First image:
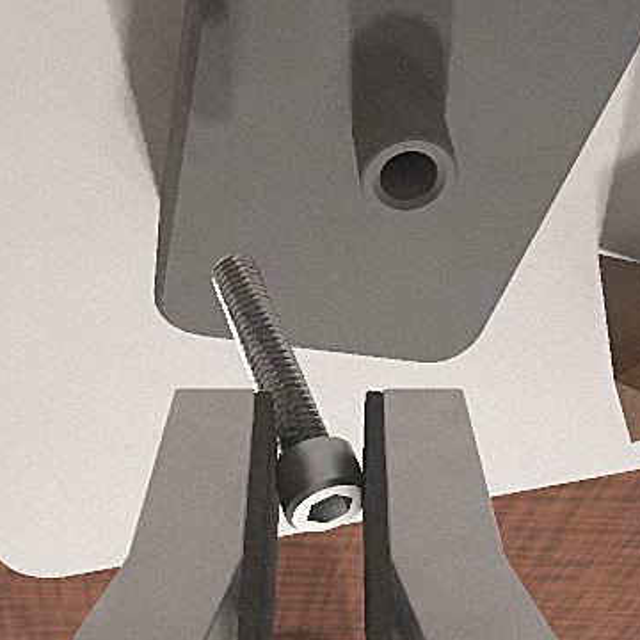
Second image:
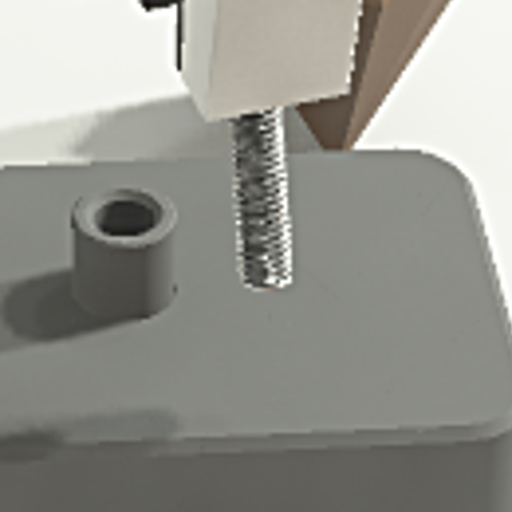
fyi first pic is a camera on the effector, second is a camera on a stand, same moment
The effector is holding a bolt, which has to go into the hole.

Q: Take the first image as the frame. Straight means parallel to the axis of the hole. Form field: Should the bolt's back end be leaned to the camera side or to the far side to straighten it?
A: The back end should be leaned 2.0° to the camera side.

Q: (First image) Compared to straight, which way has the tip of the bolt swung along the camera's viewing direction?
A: Toward the camera

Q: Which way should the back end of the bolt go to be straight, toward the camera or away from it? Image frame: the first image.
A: Toward the camera, by 2.0°.

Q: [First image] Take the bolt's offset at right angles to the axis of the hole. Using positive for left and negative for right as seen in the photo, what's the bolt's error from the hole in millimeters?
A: +23.1 mm

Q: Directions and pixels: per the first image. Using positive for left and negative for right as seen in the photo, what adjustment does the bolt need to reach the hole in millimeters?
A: -23.1 mm

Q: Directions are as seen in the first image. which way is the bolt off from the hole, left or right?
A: left

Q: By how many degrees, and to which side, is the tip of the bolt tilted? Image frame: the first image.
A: 14.6° to the left

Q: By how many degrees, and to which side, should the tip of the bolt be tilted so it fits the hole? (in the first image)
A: 14.6° to the right

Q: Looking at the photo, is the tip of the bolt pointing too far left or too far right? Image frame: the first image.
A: It's pointing too far left.

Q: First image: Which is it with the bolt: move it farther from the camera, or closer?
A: Move it closer to the camera, 7.3 mm.

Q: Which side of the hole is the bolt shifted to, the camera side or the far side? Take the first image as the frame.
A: The far side, 7.3 mm.

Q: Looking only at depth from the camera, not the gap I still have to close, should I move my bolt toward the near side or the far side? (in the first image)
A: Toward the near side.
